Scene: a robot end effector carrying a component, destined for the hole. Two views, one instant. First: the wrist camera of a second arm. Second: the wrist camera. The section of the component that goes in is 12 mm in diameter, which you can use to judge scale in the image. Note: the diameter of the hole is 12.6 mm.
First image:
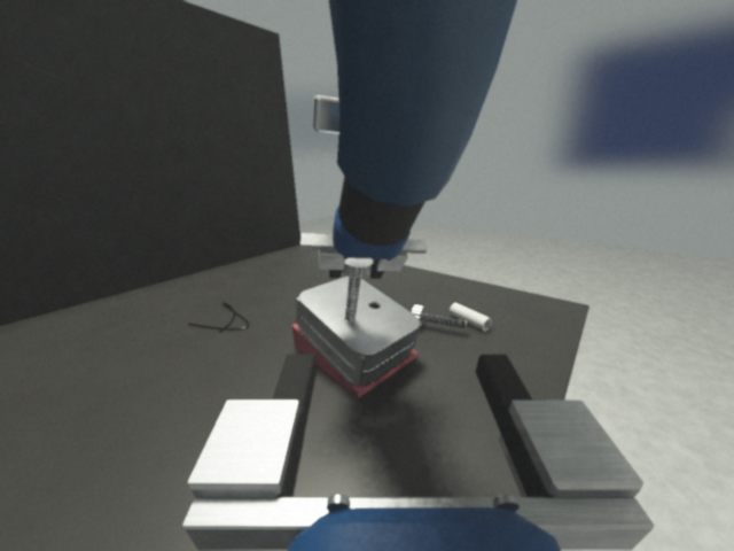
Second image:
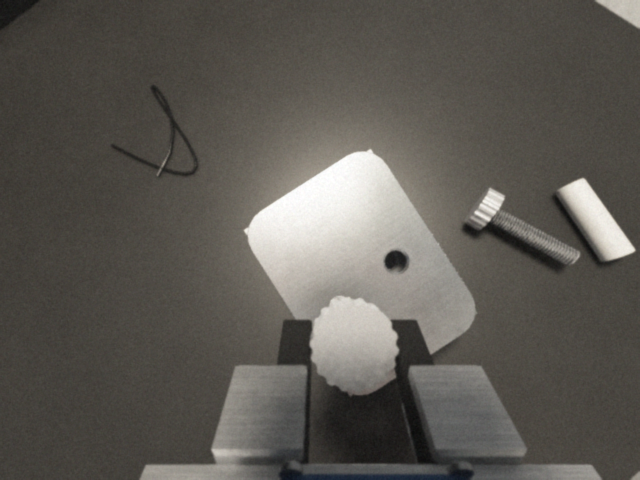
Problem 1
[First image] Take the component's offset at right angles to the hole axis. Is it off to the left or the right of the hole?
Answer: left

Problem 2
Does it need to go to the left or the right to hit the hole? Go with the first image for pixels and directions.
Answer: right

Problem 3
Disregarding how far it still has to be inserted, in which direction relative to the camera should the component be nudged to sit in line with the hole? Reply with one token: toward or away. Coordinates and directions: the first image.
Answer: away

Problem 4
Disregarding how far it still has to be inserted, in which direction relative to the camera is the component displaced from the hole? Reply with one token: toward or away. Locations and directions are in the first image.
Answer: toward
